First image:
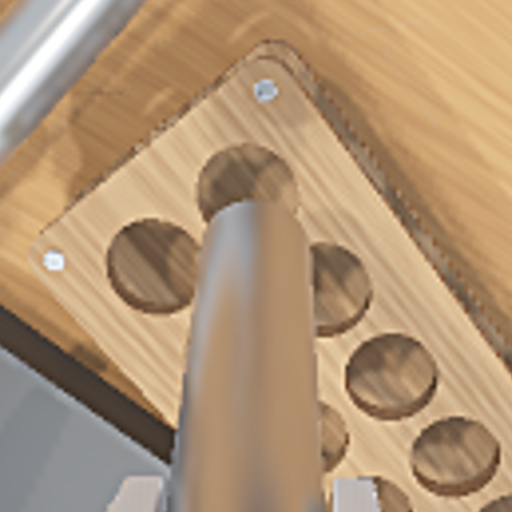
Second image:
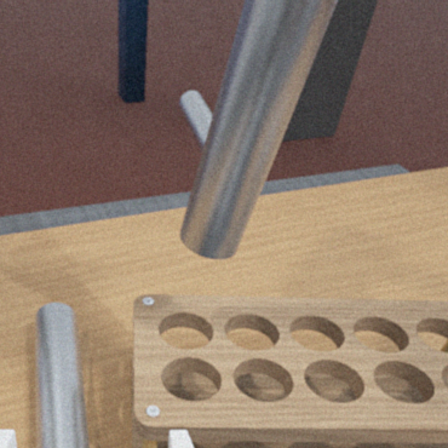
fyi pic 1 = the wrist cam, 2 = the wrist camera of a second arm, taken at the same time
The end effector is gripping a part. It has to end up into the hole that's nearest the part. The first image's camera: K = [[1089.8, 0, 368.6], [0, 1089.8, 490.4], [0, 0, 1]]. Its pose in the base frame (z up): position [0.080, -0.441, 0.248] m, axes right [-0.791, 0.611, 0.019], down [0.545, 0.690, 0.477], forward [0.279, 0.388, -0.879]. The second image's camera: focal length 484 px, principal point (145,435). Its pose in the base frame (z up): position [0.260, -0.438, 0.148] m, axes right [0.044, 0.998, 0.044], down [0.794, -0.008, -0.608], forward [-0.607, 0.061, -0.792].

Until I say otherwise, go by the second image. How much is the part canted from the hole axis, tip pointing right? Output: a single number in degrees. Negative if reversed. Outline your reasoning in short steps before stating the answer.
Tip at (208,240)
50 mm back along its center line: (276,40)
If it were straight, that would be at (241,32)
The difference has a component of 35.5 px right
At about 4.53 px/mm, that's 35.5 / 4.53 = 7.8 mm
Its back end leans asin(7.8 / 50) = 9° that way, so its tip points left
Answer: -9
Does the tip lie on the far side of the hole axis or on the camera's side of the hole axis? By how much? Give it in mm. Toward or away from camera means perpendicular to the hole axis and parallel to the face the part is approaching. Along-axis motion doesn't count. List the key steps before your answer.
The second image: tip at (208,240), hole at (186,330)
The first image: tip at (255,252), hole at (247,196)
Let g be the gap along the axis, d the offset away from the second image's camera, and s the offset to the right in the second image
s ≈ 3.0 mm
In the second image it looks 27.3 mm out along the axis: 0.77 g + 0.64 d - 0.01 s = 27.3
In the first image it looks 8.2 mm out along the axis: 0.25 g - 0.71 d + 0.66 s = 8.2
Solving: g = 33.1 mm, d = 2.9 mm
Answer: far side, 2.9 mm
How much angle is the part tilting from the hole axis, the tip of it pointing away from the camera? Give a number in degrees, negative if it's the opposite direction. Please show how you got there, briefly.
If it were straight, the part would be seen about 60° from end-on
It's seen about 59° from end-on
Its back end leans 60 - 59 = 1° towards the camera, so its tip points away from the camera
Answer: 1
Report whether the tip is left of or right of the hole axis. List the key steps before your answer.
Tip at (208,240), hole at (186,330)
Gap along the axis ≈ 33.2 mm
Pushed straight in, it lands at (195,326)
Its miss has a component of 8.4 px right
Scale that way ≈ 2.8 px/mm
Offset = 8.4 / 2.8 = 3.0 mm
Answer: right
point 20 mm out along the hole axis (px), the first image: (239,223)
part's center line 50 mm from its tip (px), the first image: (250,416)
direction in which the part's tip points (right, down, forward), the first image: [-0.07, -0.60, 0.79]
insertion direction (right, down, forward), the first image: [-0.02, -0.48, 0.88]
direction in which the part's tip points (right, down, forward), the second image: [-0.19, 0.56, 0.81]
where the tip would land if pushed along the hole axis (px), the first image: (268,203)
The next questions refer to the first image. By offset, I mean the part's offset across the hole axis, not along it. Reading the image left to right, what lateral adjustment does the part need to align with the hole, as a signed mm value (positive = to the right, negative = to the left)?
-3.8 mm
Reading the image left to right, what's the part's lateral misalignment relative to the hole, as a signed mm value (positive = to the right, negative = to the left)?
+3.8 mm
